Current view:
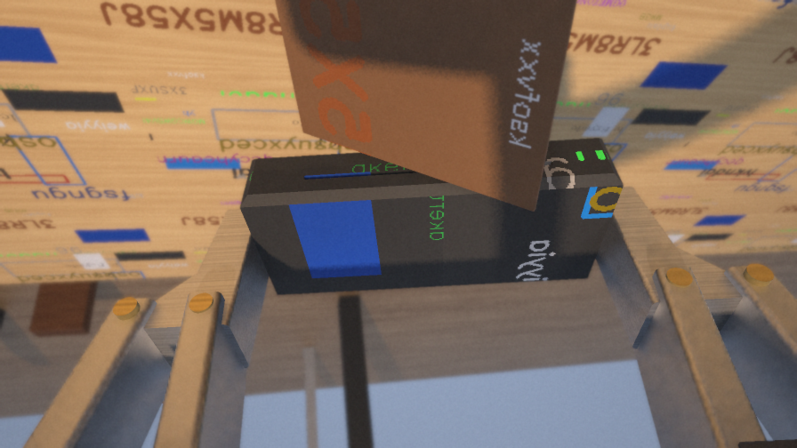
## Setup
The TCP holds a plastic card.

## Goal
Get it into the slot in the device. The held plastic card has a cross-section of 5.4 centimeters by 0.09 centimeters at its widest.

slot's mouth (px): (427, 170)
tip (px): (407, 167)
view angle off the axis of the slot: 48°
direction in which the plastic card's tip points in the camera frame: [0.04, 0.71, 0.70]
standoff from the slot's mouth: 6 mm
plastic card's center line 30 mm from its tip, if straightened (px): (399, 27)
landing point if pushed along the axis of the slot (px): (408, 187)

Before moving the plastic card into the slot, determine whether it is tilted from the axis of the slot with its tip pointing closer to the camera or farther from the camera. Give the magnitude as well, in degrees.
closer, 4°

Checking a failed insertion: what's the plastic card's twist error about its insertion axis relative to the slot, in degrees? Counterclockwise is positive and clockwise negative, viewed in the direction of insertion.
-33°

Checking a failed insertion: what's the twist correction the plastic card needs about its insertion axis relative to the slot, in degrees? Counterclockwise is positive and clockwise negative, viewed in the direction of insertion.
33°

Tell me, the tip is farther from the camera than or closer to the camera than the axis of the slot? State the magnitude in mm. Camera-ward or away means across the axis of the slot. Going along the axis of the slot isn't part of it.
closer, 5 mm

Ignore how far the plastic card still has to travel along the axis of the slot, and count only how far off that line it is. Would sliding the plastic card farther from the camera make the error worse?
No
